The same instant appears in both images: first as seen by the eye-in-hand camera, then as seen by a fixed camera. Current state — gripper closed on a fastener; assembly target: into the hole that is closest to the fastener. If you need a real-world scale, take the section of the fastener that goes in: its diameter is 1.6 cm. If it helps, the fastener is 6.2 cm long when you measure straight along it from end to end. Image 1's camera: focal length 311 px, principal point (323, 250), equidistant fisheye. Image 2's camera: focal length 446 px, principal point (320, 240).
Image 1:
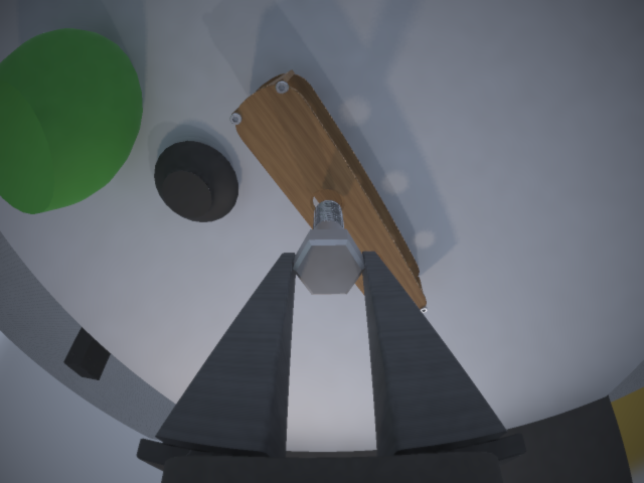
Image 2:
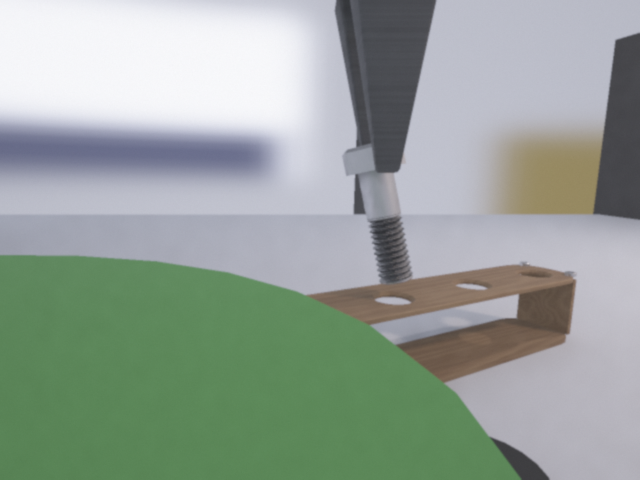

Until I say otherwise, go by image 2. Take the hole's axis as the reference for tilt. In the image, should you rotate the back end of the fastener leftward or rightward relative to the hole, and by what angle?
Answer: Rightward, 14°
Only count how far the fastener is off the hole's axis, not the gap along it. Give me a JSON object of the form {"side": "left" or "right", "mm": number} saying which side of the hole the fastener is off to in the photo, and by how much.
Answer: {"side": "right", "mm": 1.1}
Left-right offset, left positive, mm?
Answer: -1.1 mm
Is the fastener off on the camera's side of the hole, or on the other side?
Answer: the other side
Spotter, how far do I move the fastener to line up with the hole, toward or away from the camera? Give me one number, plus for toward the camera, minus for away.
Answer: +1.1 mm
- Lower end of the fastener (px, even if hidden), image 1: (328, 212)
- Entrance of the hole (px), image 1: (327, 203)
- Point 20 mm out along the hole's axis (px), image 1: (325, 223)
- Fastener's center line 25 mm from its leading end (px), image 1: (328, 231)
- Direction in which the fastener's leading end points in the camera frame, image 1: [0.01, -0.47, 0.88]
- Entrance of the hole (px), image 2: (392, 297)
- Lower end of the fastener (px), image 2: (396, 279)
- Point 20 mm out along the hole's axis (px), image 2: (395, 254)
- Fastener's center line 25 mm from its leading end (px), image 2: (386, 226)
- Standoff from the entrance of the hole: 8.1 mm
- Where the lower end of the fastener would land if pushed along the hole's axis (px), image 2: (395, 297)
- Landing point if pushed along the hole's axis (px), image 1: (328, 204)
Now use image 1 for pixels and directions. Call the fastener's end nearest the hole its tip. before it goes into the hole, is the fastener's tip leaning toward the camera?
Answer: no
